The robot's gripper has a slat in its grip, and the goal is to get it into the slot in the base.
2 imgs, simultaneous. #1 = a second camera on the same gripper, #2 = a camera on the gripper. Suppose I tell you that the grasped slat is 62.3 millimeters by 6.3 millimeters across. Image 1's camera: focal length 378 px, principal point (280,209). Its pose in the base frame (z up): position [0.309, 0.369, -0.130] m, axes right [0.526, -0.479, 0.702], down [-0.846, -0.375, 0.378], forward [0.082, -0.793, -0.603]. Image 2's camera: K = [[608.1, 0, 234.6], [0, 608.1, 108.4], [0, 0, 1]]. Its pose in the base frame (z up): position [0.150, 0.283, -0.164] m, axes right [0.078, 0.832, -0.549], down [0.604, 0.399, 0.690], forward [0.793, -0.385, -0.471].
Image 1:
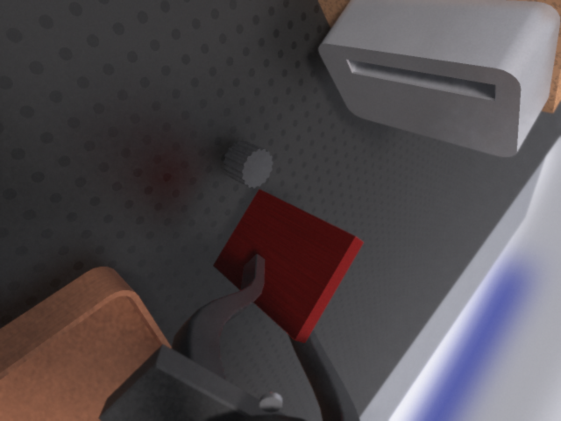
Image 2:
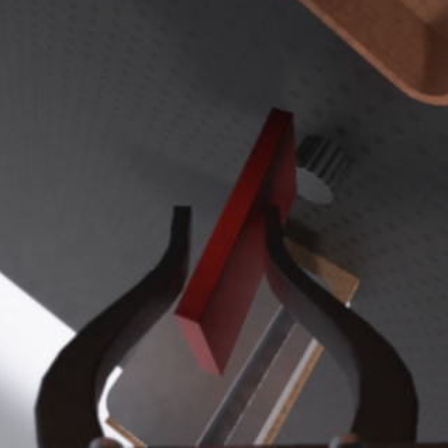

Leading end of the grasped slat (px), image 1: (304,211)
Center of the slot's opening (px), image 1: (413,78)
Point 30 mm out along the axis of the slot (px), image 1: (375,137)
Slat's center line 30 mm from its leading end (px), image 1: (268,272)
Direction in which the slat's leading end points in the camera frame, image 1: [0.51, -0.86, 0.05]
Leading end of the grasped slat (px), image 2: (253,273)
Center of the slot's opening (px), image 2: (251,376)
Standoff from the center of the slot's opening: 69.5 mm
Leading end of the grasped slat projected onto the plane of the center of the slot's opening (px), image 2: (257,338)
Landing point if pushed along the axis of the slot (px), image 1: (388,81)
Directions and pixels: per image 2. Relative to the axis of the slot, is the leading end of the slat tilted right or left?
Right
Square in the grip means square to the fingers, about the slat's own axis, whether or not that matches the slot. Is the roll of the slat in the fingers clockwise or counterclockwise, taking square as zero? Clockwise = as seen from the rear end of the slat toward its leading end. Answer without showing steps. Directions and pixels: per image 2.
Clockwise
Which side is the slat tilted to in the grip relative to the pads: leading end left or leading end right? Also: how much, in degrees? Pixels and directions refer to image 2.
Right, 6°
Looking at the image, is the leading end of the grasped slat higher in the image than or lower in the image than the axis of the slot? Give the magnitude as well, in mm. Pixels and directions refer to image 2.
Higher, 14.2 mm
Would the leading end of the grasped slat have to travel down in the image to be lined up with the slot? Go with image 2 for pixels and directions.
Yes
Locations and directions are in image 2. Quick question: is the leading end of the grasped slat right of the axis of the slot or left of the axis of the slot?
Right
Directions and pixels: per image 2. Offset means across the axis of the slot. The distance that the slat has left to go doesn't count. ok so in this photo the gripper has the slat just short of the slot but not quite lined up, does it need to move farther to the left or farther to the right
farther to the left
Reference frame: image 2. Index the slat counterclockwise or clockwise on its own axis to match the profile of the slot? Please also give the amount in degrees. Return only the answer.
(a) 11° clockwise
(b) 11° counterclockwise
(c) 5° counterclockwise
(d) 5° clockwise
a
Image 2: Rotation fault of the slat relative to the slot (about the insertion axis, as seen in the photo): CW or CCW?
CCW
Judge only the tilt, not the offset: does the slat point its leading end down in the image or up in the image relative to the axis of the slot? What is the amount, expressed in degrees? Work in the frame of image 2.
Down, 3°
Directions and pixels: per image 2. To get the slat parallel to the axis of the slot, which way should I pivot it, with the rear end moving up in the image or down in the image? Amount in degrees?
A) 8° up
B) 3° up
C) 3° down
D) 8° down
C
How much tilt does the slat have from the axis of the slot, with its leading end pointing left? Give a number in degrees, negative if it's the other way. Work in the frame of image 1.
2
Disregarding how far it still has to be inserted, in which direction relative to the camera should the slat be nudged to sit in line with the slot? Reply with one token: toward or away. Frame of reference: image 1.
toward
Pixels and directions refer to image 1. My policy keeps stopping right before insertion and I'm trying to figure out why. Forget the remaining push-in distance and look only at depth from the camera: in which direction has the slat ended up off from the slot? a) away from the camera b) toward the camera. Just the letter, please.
a
